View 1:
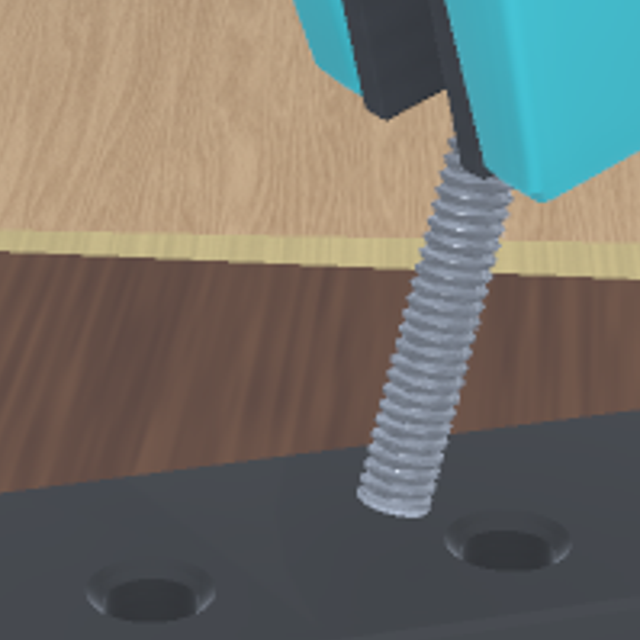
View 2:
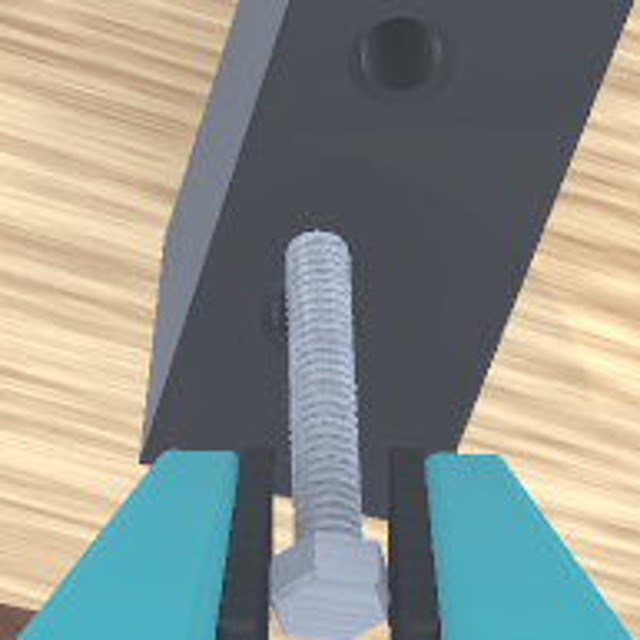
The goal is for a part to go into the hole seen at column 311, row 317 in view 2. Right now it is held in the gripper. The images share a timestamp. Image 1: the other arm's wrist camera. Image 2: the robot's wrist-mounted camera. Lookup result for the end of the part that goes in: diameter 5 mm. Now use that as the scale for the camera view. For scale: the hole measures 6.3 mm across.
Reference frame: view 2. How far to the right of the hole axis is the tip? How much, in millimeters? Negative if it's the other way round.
+0.6
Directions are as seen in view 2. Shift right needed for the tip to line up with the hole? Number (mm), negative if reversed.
-0.6
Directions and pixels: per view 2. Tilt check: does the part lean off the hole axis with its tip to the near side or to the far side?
near side
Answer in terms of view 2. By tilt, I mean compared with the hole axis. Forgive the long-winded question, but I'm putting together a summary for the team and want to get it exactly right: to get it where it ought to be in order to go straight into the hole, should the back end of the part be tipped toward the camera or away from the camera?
Toward
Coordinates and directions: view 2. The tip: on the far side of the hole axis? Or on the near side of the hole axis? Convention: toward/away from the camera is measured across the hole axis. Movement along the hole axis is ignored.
near side
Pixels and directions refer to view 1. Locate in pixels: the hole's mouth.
[508, 539]
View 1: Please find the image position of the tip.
[392, 503]
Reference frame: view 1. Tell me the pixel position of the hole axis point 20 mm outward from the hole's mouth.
[523, 262]
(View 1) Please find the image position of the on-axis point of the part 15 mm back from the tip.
[450, 282]
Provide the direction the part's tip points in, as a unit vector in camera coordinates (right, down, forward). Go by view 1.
[-0.22, 0.91, 0.34]
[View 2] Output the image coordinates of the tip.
[317, 251]
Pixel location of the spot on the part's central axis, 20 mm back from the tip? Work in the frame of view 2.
[324, 450]
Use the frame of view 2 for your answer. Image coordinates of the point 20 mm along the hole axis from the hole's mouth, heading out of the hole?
[312, 457]
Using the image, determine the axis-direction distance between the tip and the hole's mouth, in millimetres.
5.2
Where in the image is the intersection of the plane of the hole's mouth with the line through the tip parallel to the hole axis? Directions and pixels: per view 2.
[316, 219]
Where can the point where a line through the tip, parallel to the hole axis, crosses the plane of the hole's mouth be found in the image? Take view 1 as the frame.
[389, 573]
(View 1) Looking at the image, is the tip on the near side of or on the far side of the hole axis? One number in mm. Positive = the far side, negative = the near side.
-5.2
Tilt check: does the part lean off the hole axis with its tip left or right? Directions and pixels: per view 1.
left
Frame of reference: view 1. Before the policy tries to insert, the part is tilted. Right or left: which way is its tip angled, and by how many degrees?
Left, 12 degrees
